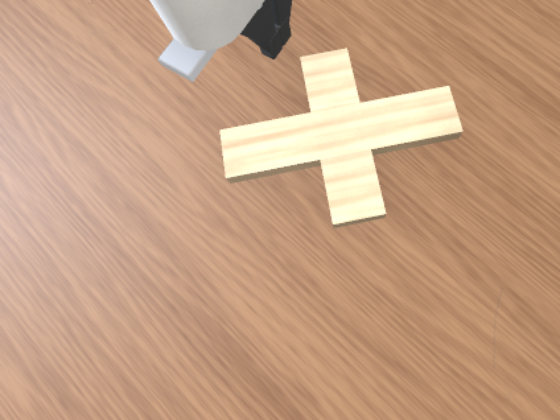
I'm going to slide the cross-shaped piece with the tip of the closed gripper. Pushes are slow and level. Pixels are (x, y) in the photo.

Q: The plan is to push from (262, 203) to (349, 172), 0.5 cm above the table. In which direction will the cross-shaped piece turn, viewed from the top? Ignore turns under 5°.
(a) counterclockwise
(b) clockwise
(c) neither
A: a
